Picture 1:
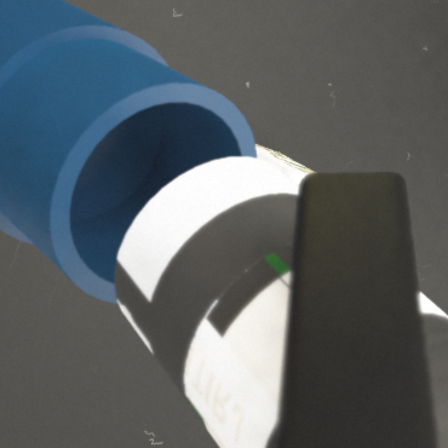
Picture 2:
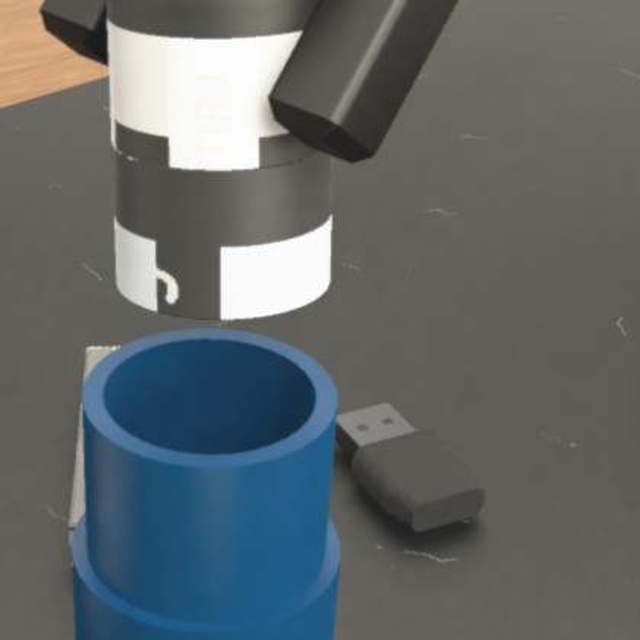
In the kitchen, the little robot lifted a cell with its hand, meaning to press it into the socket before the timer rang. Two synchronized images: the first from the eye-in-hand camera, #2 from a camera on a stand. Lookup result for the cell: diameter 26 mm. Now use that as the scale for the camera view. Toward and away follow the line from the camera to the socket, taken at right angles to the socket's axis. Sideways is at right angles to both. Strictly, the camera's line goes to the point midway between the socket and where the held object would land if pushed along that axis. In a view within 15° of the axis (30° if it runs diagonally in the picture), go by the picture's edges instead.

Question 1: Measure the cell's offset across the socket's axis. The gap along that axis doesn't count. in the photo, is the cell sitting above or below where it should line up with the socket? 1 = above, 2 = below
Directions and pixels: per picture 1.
2
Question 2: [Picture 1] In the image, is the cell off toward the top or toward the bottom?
Bottom
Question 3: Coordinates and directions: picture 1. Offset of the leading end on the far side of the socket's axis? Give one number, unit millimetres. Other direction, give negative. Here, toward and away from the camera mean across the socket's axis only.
-1
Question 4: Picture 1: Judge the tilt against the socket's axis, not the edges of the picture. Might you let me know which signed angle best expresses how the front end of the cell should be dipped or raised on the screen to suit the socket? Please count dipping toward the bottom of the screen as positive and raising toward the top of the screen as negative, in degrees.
+8°
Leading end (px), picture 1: [210, 248]
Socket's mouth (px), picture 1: [162, 196]
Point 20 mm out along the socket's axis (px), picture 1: [246, 256]
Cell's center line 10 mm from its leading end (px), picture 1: [252, 293]
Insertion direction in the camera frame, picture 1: [-0.63, -0.31, 0.71]
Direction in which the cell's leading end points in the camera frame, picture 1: [-0.57, -0.43, 0.70]
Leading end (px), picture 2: [222, 282]
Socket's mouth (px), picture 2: [209, 393]
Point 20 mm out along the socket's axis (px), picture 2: [212, 253]
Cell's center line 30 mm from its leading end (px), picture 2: [221, 34]
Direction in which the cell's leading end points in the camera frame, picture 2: [0.03, 0.89, 0.45]
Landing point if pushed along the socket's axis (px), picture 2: [219, 386]
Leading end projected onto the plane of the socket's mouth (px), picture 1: [149, 202]
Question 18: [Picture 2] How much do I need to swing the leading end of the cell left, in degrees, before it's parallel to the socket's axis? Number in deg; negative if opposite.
2
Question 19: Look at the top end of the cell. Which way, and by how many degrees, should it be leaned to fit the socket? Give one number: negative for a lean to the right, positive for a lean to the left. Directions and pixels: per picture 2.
-2°
